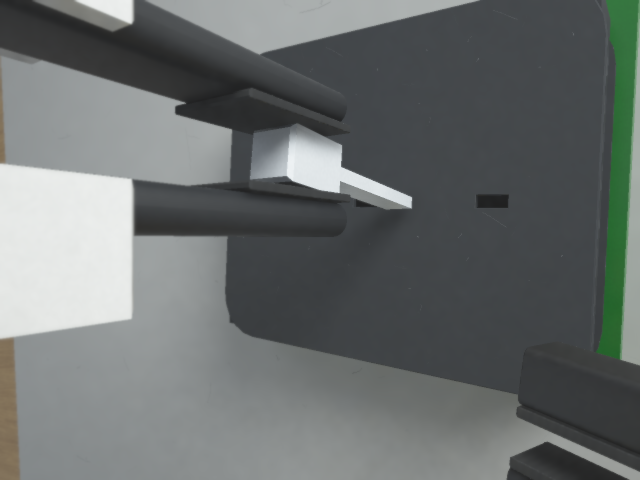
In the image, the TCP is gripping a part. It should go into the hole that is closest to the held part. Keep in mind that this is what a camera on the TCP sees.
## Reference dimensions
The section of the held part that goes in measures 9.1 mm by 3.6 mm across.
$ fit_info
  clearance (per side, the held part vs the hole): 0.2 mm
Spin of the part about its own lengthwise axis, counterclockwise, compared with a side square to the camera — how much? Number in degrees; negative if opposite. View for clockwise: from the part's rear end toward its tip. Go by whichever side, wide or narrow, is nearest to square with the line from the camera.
21
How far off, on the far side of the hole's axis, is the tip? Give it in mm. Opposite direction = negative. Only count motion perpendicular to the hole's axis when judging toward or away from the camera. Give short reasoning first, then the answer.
Tip at (399, 203), hole at (364, 201)
Gap along the axis ≈ 2.6 mm
Pushed straight in, it lands at (403, 204)
Its miss has a component of 38.0 px toward the camera
Scale that way ≈ 2.59 px/mm
Offset = 38.0 / 2.59 = 14.7 mm
Final answer: -14.7
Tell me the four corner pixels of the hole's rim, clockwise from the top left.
(353, 196), (377, 195), (376, 207), (353, 207)
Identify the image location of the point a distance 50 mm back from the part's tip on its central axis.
(308, 168)
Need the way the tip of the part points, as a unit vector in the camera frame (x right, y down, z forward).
[0.58, 0.11, 0.81]
